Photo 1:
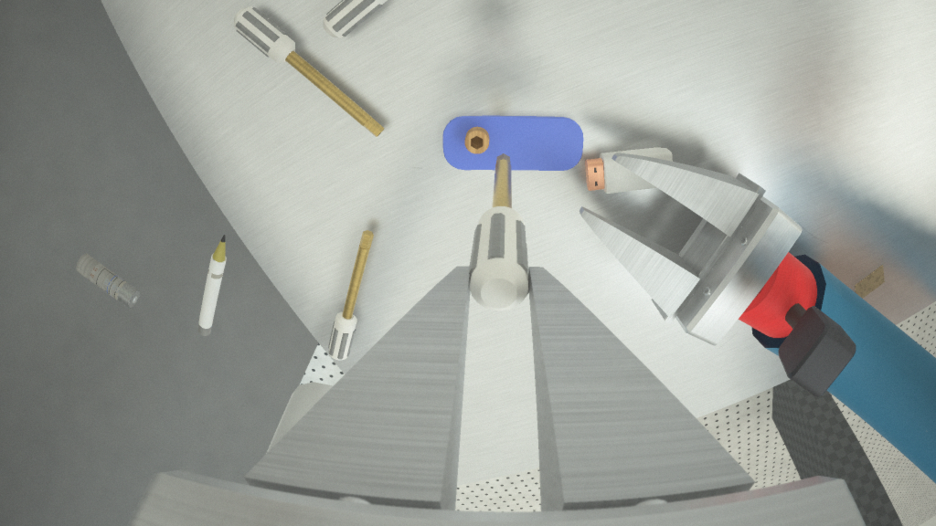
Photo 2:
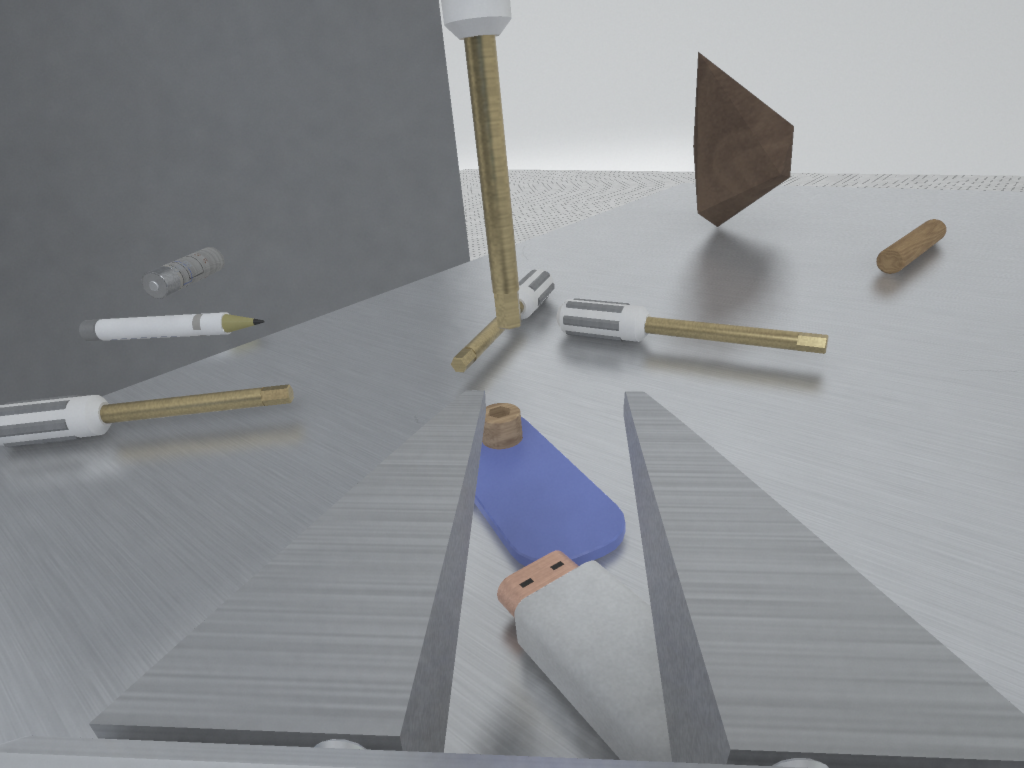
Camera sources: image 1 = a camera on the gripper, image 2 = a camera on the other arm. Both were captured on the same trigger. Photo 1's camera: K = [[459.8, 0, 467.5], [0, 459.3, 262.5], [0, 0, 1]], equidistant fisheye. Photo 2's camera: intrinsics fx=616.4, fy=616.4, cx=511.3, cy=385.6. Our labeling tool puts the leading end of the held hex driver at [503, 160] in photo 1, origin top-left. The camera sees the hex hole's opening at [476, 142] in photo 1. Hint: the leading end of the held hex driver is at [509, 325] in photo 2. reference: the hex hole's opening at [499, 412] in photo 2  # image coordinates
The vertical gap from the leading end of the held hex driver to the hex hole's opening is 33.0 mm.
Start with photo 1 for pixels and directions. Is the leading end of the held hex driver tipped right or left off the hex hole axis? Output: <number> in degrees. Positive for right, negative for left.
2
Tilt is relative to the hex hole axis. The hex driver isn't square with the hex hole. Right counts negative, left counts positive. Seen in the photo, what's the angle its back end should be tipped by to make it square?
-2°
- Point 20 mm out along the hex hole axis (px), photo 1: [475, 153]
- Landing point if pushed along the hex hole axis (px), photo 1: [502, 141]
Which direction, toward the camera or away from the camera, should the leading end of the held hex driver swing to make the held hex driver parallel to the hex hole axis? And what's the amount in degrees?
0°
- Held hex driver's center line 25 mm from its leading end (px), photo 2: [500, 233]
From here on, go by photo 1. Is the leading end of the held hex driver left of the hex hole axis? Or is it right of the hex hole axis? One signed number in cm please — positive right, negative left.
1.36
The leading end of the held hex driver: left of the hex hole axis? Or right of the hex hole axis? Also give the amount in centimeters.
Right, 1.36 cm
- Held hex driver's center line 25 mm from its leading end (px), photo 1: [502, 178]
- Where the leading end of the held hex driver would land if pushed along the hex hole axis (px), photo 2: [519, 429]
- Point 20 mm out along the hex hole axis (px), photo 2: [492, 353]
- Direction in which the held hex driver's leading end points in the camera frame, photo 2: [0.10, 0.90, 0.41]
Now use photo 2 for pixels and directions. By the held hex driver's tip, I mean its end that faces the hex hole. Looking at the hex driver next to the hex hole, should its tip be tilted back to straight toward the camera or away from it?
Its tip should be tilted back away from the camera.
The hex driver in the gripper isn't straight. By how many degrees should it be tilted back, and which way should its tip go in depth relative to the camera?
2°, tip away from the camera
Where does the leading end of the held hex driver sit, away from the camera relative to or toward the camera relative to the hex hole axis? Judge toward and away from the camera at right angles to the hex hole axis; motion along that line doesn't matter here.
Toward
